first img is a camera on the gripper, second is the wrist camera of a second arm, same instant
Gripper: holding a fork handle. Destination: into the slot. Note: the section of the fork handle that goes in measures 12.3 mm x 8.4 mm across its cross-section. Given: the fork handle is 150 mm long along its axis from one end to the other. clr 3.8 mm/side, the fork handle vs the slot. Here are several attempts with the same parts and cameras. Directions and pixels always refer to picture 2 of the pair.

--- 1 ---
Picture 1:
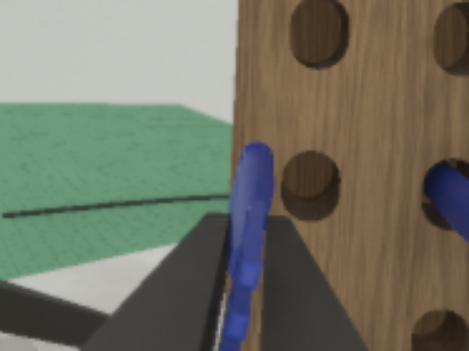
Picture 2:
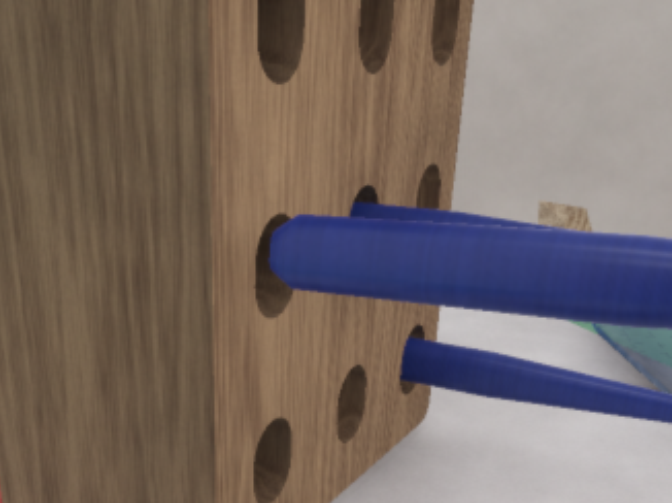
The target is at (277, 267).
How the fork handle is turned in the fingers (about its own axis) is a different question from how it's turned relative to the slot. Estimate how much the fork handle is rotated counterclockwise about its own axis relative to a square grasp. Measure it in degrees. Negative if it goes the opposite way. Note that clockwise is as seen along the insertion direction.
-10

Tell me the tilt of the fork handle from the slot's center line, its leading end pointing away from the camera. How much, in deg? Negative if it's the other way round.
0

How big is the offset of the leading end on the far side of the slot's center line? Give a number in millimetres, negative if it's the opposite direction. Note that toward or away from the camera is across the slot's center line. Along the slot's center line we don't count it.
-16.4

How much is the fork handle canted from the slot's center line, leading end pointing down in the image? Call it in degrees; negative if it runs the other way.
2

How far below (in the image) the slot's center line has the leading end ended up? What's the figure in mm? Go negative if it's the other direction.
-2.9

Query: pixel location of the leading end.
(277, 250)

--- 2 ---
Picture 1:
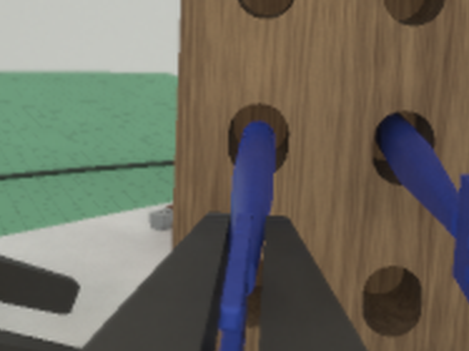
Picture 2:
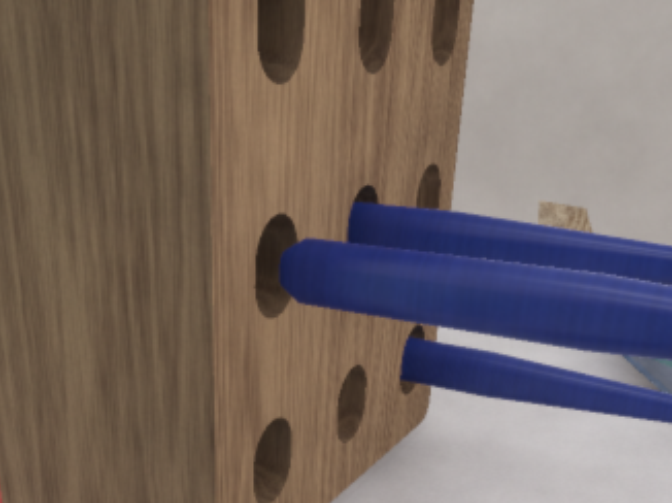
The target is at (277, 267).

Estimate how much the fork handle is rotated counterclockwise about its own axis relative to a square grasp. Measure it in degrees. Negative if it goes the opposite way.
0

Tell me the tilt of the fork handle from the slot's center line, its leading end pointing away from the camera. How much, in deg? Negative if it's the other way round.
0

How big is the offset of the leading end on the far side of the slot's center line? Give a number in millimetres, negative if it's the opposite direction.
0.0

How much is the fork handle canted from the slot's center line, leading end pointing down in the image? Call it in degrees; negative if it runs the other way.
0

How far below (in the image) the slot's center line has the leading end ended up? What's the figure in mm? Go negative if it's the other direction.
0.0

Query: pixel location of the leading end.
(286, 268)

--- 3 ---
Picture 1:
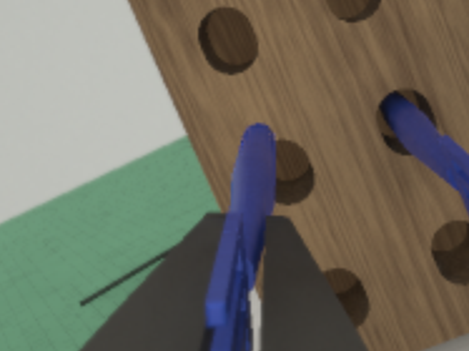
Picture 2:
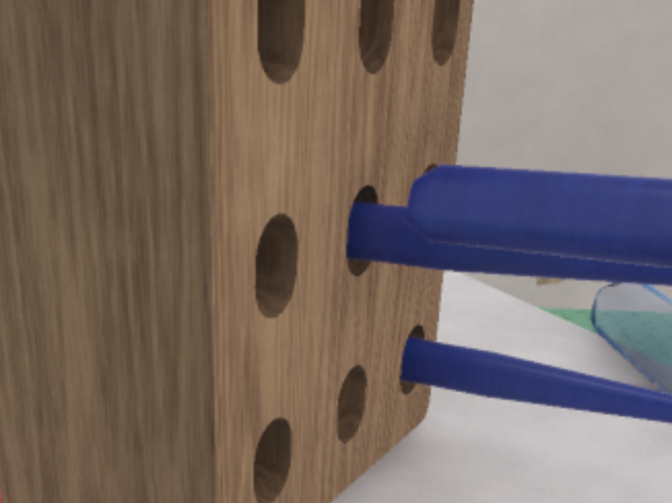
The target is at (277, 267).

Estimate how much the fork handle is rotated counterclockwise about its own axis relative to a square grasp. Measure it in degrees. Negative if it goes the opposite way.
8

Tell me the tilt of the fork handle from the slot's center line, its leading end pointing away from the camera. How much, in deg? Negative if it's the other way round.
0

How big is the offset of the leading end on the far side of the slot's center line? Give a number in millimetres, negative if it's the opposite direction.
-4.4

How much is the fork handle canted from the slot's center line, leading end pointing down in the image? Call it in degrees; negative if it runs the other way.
0

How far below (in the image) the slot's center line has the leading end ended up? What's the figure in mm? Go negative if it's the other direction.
-13.9

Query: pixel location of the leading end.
(413, 201)
